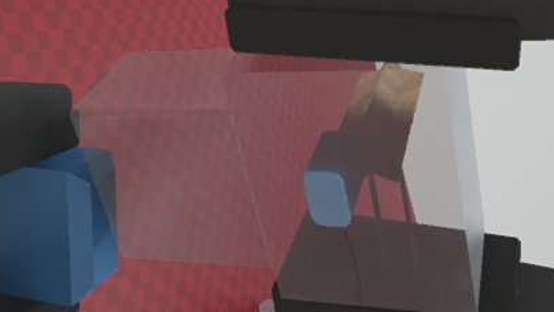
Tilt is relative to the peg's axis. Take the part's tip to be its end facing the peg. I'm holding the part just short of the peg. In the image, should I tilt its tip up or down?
Up

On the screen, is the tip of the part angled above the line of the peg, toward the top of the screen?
No

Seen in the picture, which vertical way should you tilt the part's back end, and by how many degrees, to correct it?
Down, 3°

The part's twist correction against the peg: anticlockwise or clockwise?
The twist correction is clockwise.

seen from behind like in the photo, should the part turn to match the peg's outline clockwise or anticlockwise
clockwise

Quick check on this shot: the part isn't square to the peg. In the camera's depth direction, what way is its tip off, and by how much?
Away from the camera, 2°

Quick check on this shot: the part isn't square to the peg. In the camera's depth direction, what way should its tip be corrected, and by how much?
Toward the camera, 2°

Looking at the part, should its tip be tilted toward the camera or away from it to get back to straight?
toward

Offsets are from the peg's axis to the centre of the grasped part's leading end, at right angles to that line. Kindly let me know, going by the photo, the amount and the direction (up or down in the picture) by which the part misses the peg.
Up, 10 mm
